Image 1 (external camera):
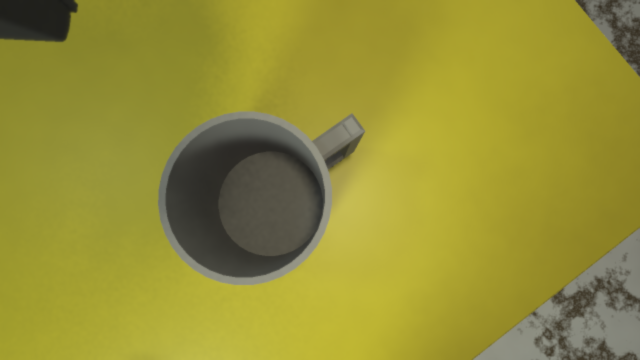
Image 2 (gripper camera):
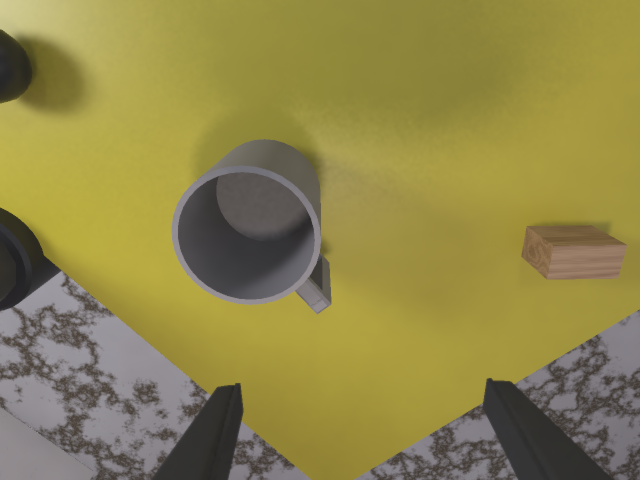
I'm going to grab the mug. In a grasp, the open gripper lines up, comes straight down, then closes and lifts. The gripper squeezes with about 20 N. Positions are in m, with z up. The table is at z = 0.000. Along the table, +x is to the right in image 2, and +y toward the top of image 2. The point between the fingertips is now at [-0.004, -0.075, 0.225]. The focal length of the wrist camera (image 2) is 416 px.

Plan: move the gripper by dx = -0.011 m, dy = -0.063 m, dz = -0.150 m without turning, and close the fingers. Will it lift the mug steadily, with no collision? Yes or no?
No

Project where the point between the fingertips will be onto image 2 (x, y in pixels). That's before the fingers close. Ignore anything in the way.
[320, 308]
